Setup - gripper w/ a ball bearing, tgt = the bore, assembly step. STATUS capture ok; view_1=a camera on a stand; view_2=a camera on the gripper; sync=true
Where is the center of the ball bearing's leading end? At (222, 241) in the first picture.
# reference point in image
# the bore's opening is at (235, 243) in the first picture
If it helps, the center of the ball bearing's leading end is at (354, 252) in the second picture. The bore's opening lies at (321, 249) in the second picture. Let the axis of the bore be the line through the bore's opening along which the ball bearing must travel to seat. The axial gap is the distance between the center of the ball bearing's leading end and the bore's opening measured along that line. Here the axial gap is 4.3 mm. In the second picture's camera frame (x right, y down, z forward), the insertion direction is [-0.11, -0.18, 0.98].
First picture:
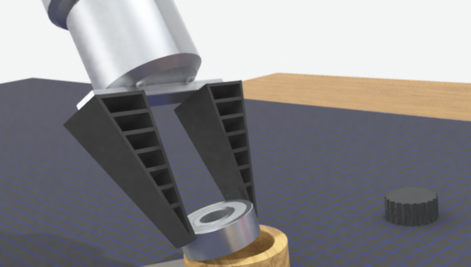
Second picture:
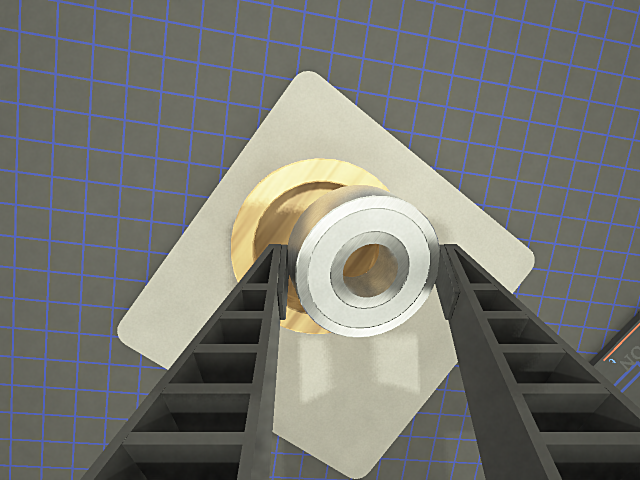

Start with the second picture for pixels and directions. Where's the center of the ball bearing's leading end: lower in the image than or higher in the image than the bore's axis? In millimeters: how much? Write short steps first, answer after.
Leading end at (354, 252), bore at (321, 249)
Gap along the axis ≈ 4.3 mm
Pushed straight in, it lands at (351, 250)
Its miss has a component of 0.8 px toward the bottom of the picture
Scale that way ≈ 3.4 px/mm
Offset = 0.8 / 3.4 = 0.2 mm
Final answer: lower, 0.2 mm
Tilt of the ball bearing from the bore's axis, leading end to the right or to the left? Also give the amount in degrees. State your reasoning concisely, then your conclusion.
Leading end at (354, 252)
10 mm back along its center line: (366, 266)
If it were straight, that would be at (362, 260)
The difference has a component of 4.6 px to the right
At about 3.82 px/mm, that's 4.6 / 3.82 = 1.2 mm
Its tail end leans asin(1.2 / 10) = 7° that way, so its leading end points to the left
Final answer: left, 7°
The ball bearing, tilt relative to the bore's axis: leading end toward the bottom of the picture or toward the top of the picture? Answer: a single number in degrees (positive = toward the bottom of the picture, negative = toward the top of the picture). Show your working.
Leading end at (354, 252)
10 mm back along its center line: (366, 266)
If it were straight, that would be at (362, 260)
The difference has a component of 6.2 px toward the bottom of the picture
At about 3.8 px/mm, that's 6.2 / 3.8 = 1.6 mm
Its tail end leans asin(1.6 / 10) = 9° that way, so its leading end points toward the top of the picture
Final answer: -9
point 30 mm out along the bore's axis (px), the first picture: (229, 184)
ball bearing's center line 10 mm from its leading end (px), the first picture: (216, 222)
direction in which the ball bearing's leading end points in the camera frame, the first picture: [0.30, 0.93, 0.21]
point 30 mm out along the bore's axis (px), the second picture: (338, 275)
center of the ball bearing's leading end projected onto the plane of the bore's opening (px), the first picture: (223, 249)
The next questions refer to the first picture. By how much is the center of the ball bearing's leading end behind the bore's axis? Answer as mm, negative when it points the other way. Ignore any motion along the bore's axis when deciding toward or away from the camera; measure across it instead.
-6.3
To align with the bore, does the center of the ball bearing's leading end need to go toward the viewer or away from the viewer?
away
